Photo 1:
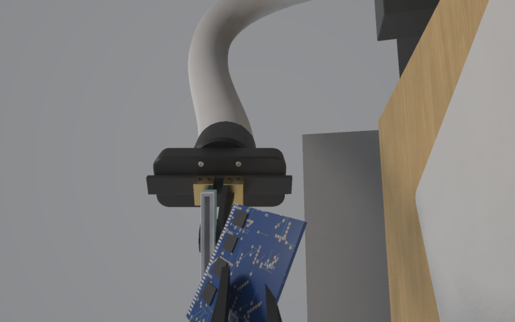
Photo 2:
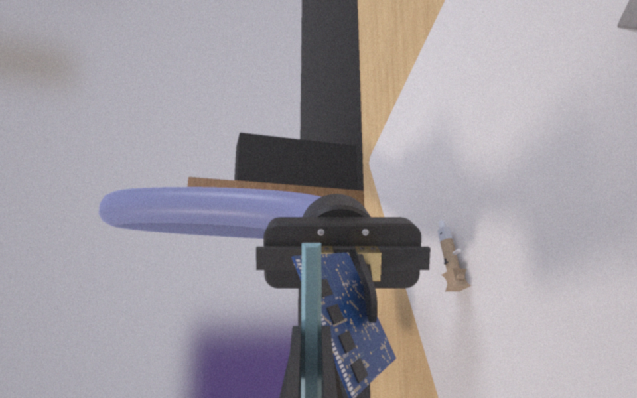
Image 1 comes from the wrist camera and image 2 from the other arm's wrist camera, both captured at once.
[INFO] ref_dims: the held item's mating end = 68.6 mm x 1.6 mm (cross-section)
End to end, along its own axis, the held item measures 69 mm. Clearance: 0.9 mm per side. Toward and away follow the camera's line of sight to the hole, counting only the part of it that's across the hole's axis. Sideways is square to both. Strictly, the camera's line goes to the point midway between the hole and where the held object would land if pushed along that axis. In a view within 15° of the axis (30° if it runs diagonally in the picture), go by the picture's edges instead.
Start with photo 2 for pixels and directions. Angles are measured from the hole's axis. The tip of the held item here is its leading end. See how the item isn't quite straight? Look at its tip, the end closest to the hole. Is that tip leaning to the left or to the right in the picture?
Left

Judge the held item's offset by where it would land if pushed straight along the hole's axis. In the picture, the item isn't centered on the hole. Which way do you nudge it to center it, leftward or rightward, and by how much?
Leftward, 4.1 mm
